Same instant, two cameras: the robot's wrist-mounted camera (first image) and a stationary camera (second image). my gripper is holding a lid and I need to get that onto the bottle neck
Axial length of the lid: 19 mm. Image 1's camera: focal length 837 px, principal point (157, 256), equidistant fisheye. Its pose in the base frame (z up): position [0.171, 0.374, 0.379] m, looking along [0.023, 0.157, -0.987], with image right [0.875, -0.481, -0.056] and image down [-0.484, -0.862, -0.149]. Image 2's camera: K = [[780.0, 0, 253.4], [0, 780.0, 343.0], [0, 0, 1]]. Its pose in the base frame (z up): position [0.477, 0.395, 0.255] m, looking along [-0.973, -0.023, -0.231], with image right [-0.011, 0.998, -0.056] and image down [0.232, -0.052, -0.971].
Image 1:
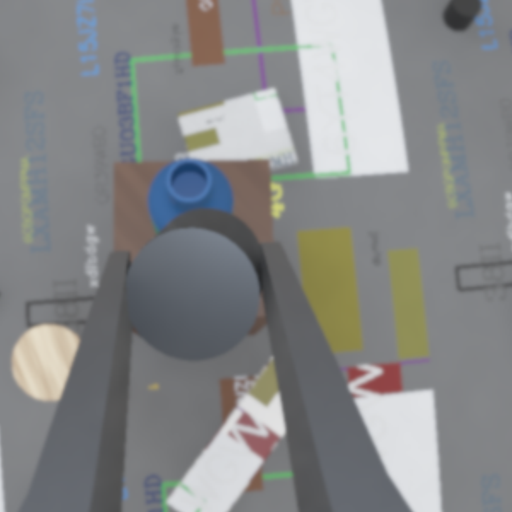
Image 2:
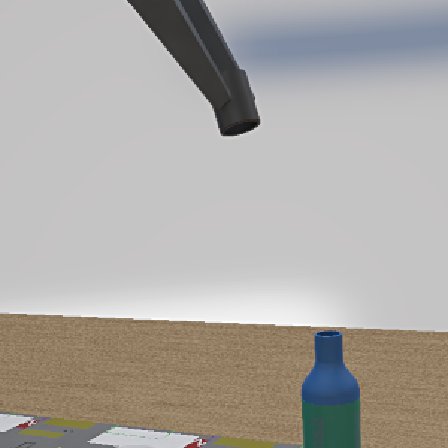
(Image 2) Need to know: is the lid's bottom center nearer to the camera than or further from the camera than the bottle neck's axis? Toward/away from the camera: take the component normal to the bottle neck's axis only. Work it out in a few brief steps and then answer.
Image 2: bottom at (240, 128), bottle neck at (328, 333)
Image 1: bottom at (207, 264), bottle neck at (188, 180)
Let g be the gap along the axis, d the offset away from image 2's camera, and s the offset to the right in image 2
s ≈ -28.9 mm
In image 2 it looks 76.3 mm out along the axis: 0.97 g + 0.22 d + 0.01 s = 76.3
In image 1 it looks 1.6 mm across the axis (right is positive): -0.92 d - 0.4 s = 1.6
Solving: g = 76.5 mm, d = 10.8 mm
Answer: Further
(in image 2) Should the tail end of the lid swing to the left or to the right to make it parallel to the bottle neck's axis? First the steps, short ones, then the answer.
Bottom at (240, 128)
10 mm back along its center line: (233, 102)
If it were straight, that would be at (239, 100)
The difference has a component of 6.5 px to the left
At about 2.73 px/mm, that's 6.5 / 2.73 = 2.4 mm
Its tail end leans asin(2.4 / 10) = 14° that way, so its bottom points to the right
Answer: Right
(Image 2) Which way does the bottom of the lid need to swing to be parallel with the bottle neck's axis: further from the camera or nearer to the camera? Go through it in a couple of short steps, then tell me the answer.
If it were straight, the lid would be seen about 92° from end-on
It's seen about 106° from end-on
Its tail end leans 106 - 92 = 14° further from the camera, so its bottom points nearer to the camera
Answer: Further
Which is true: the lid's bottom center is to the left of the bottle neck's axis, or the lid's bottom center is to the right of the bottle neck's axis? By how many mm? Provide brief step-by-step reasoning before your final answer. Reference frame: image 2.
Bottom at (240, 128), bottle neck at (328, 333)
Gap along the axis ≈ 76.1 mm
Pushed straight on, it lands at (252, 330)
Its miss has a component of 75.5 px to the left
Scale that way ≈ 2.62 px/mm
Offset = 75.5 / 2.62 = 28.8 mm
Answer: Left, 28.8 mm
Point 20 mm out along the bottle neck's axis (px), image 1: (187, 157)
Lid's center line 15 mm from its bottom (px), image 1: (195, 287)
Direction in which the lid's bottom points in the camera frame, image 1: [0.15, -0.18, 0.97]
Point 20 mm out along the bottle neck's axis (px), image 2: (326, 280)
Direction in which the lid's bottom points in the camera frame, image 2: [0.28, 0.96, -0.02]
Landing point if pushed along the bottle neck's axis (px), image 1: (206, 311)
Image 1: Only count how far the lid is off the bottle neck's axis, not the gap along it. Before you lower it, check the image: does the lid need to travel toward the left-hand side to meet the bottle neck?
Yes
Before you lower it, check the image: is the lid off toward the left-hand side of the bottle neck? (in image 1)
No
